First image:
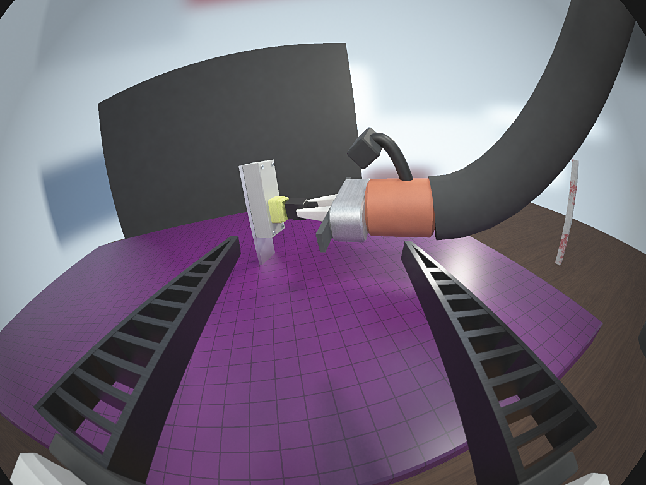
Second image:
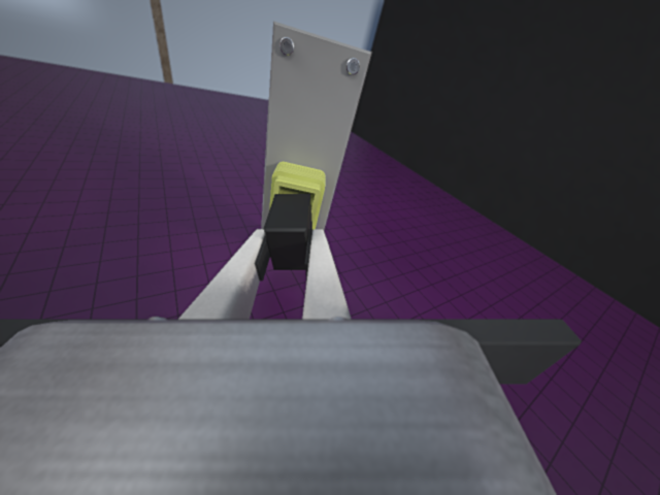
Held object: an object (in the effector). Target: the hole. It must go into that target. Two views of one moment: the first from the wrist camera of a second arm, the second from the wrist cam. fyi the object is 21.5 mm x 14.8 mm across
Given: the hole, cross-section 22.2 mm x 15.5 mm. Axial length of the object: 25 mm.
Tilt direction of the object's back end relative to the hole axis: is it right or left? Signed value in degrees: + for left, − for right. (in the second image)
-1

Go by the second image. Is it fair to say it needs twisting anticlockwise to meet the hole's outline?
No

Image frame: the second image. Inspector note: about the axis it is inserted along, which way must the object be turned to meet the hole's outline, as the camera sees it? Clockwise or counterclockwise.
clockwise

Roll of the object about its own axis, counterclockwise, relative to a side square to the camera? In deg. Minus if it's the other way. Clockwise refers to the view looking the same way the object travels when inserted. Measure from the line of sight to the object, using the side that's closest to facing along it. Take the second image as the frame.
+14

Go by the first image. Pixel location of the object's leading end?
(288, 208)

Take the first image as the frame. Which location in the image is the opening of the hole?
(286, 209)

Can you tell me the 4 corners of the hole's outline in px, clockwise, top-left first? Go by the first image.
(282, 202), (287, 198), (290, 215), (284, 219)

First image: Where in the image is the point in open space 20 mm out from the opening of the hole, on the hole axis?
(301, 208)

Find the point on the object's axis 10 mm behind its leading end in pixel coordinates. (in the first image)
(295, 208)

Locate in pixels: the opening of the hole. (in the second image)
(293, 211)

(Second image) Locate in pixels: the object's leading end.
(295, 214)

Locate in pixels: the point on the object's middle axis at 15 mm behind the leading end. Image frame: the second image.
(291, 235)

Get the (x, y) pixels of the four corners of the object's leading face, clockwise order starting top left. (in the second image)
(277, 194), (308, 194), (311, 231), (283, 231)

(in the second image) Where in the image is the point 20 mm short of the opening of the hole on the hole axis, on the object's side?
(287, 238)

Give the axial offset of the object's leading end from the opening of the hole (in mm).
2

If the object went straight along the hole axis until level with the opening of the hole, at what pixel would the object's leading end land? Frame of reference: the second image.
(295, 211)

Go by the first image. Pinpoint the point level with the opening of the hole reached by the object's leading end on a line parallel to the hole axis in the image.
(286, 208)

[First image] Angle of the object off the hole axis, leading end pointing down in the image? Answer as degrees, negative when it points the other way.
-3

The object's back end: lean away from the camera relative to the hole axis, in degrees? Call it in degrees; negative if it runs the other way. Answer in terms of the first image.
+2
